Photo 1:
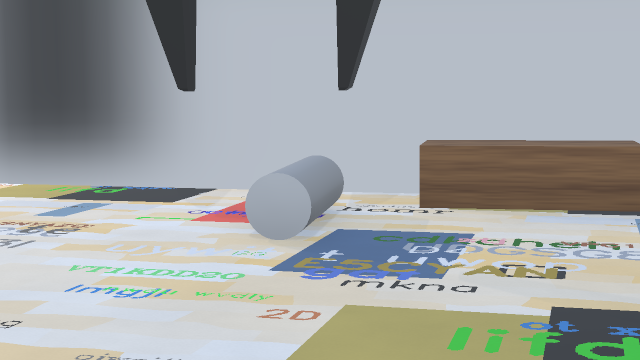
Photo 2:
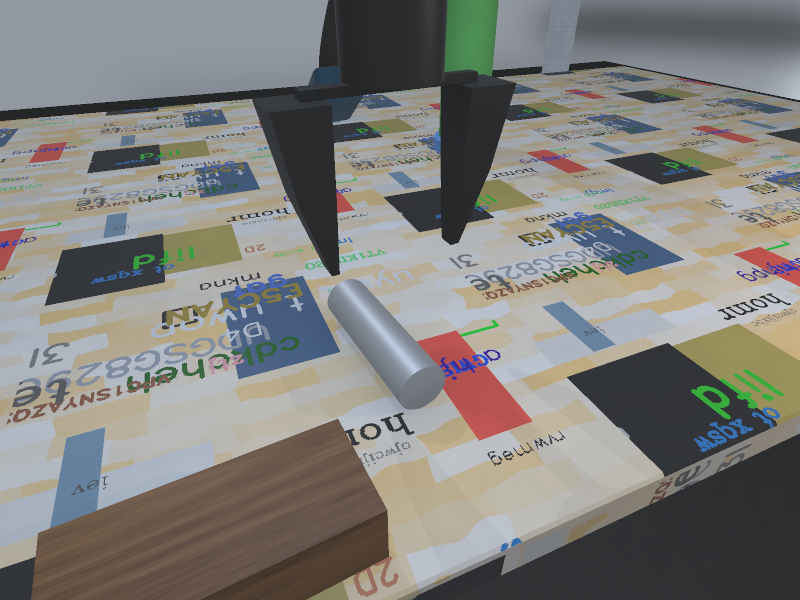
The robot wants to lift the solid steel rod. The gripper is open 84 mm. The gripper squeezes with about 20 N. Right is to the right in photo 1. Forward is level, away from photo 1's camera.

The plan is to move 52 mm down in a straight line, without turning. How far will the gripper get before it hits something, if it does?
All the way
